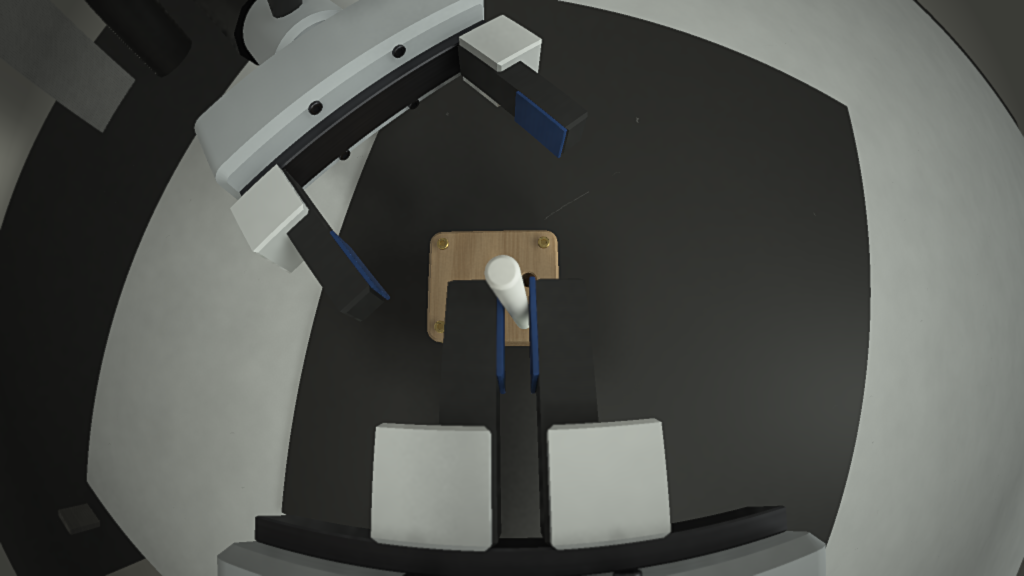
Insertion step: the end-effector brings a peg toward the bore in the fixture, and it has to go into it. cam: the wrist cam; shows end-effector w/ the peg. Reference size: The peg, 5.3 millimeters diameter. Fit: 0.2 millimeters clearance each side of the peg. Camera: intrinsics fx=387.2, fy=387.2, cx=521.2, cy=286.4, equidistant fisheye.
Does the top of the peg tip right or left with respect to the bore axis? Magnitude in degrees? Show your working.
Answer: Leading end at [524, 321]
50 mm back along its center line: [513, 296]
If it were straight, that would be at [528, 296]
The difference has a component of 15.2 px left
At about 4.93 px/mm, that's 15.2 / 4.93 = 3.1 mm
Its top leans asin(3.1 / 50) = 4° that way, so its leading end points right
Answer: 4° left
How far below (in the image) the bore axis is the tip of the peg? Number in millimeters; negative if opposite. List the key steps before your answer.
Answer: Leading end at [524, 321], bore at [528, 279]
Gap along the axis ≈ 16.1 mm
Pushed straight in, it lands at [523, 325]
Its miss has a component of 46.1 px toward the bottom of the picture
Scale that way ≈ 2.64 px/mm
Offset = 46.1 / 2.64 = 17.5 mm
Answer: +17.5
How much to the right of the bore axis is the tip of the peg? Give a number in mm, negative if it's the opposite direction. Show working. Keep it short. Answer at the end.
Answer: Leading end at [524, 321], bore at [528, 279]
Gap along the axis ≈ 16.1 mm
Pushed straight in, it lands at [523, 325]
Its miss has a component of 4.9 px left
Scale that way ≈ 2.67 px/mm
Offset = 4.9 / 2.67 = 1.8 mm
Answer: -1.8
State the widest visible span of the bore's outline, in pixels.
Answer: 15
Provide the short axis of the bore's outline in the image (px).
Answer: 15
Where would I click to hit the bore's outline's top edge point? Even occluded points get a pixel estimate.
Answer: [528, 272]
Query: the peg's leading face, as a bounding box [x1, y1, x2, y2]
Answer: [518, 315, 530, 327]
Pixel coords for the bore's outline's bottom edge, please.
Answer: [528, 287]
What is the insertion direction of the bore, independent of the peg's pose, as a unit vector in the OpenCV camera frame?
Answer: [-0.01, 0.19, 0.98]
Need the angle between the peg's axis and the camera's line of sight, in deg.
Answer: 6
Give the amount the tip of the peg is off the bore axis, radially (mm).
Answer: 17.6
